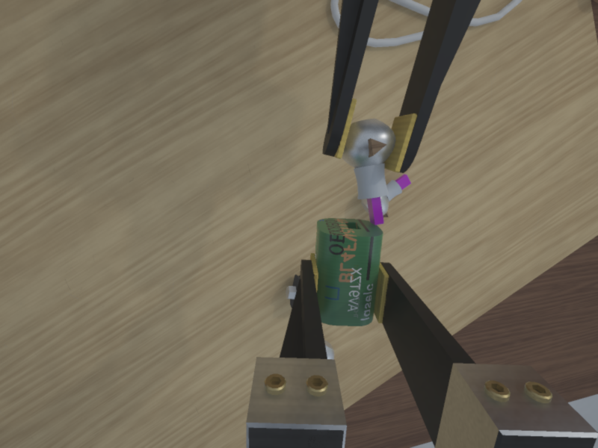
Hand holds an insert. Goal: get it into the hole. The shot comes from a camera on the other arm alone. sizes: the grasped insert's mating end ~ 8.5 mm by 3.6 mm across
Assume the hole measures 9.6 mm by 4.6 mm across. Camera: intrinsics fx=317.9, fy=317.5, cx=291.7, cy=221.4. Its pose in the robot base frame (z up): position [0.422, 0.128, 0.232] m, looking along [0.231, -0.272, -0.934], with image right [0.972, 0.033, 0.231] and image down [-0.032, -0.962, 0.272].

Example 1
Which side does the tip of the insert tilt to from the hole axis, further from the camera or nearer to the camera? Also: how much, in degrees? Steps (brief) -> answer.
If it were straight, the insert would be seen about 76° from end-on
It's seen about 81° from end-on
Its rear end leans 81 - 76 = 5° further from the camera, so its tip points nearer to the camera
Answer: Nearer, 5 degrees
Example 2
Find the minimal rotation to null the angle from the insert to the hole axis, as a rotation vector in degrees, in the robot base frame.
[11, 0, -10]
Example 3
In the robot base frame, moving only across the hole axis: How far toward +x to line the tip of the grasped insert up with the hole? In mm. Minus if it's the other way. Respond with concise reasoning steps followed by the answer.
Move to the right ≈ -9.5 mm, along [0.89, 0.00, 0.46]
Move further from the camera ≈ -3.3 mm, along [0.46, -0.01, -0.89]
x: -9.5 × 0.89 + -3.3 × 0.46 = -10.0 mm
Answer: -10.0
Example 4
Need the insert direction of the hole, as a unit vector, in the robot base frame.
[0.00, -1.00, 0.01]
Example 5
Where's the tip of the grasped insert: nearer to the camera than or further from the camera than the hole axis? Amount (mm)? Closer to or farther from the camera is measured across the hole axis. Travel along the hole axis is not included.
Further, 3.3 mm
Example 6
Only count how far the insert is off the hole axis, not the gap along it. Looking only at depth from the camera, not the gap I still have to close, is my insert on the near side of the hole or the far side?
It's on the far side.
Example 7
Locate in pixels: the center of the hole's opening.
[352, 225]
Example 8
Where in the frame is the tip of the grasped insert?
[376, 223]
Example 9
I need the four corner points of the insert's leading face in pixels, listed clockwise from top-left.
[370, 222], [378, 221], [383, 223], [375, 225]
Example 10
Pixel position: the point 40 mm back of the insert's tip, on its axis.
[362, 124]
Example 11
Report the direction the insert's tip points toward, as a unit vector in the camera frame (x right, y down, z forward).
[0.17, 0.98, 0.12]
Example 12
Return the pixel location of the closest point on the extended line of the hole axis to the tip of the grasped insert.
[352, 222]
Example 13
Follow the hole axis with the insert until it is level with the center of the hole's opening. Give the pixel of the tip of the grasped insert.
[376, 225]
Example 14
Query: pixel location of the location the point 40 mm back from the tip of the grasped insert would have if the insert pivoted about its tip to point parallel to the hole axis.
[388, 121]
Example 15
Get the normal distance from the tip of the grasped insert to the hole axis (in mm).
10.1 mm
